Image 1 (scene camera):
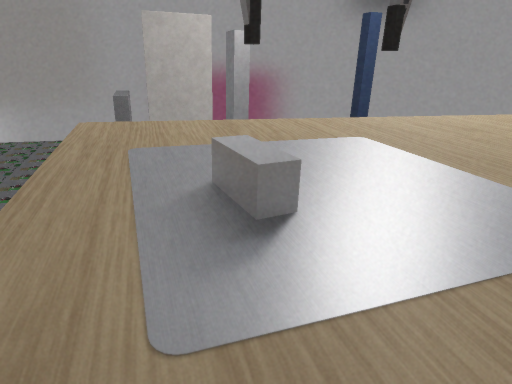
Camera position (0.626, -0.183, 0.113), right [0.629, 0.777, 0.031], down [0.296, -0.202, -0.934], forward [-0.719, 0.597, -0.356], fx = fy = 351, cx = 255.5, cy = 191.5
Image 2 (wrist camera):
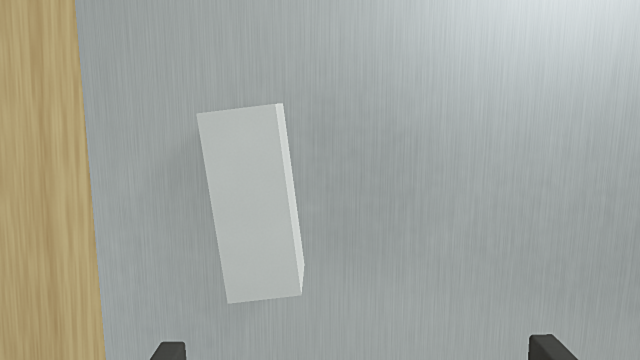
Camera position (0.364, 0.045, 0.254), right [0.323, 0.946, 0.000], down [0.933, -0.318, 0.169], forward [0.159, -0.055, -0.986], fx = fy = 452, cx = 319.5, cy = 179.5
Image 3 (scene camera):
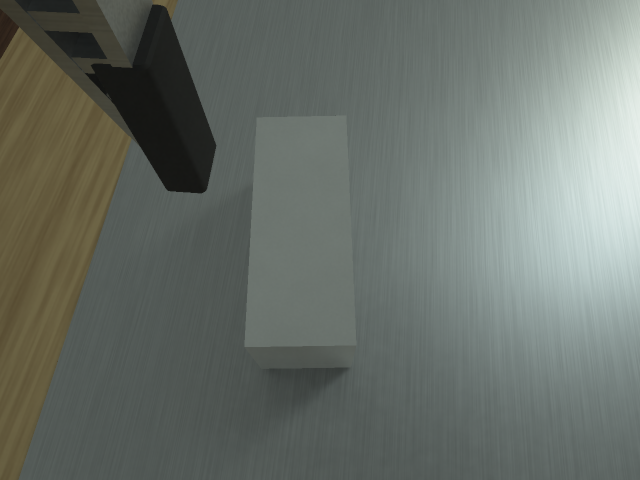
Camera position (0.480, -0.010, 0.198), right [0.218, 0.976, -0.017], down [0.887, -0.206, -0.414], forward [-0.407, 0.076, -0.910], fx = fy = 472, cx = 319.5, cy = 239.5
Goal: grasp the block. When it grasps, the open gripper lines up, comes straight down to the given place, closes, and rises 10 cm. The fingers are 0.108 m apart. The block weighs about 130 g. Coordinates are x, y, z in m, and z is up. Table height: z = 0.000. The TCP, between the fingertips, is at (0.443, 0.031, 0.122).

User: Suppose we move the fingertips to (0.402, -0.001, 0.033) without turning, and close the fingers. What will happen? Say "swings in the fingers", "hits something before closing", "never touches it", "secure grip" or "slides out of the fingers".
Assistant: secure grip

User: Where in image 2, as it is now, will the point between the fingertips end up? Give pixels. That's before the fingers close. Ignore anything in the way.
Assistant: (256, 204)
